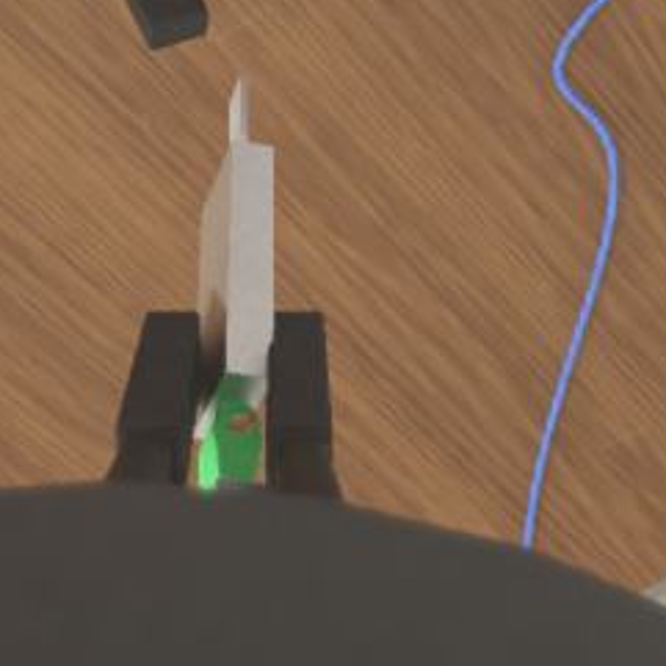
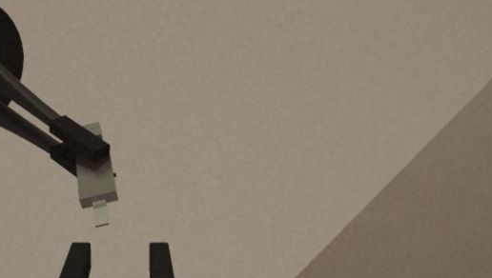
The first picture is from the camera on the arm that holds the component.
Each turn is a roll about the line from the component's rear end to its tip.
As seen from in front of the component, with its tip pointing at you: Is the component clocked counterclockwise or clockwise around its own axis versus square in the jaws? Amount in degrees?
Counterclockwise, 16 degrees
